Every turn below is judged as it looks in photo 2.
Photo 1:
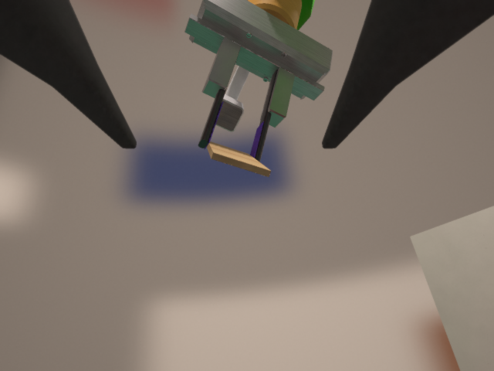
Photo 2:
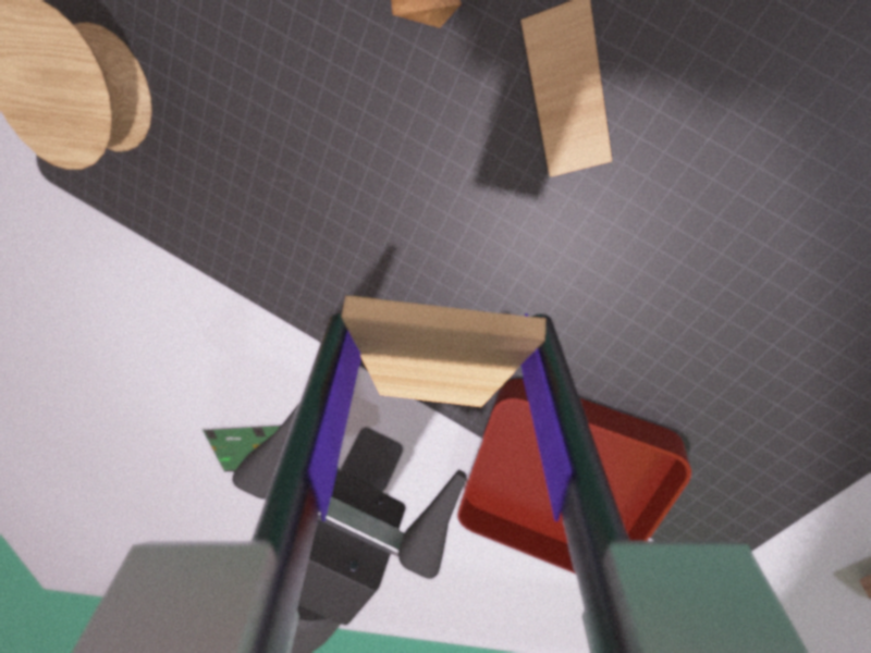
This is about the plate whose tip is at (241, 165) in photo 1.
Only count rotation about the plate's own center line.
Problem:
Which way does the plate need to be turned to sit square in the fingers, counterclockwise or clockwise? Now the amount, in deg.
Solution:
Counterclockwise, 6.1°
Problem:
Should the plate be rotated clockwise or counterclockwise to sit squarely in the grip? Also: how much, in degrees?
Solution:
Counterclockwise, 6.1°
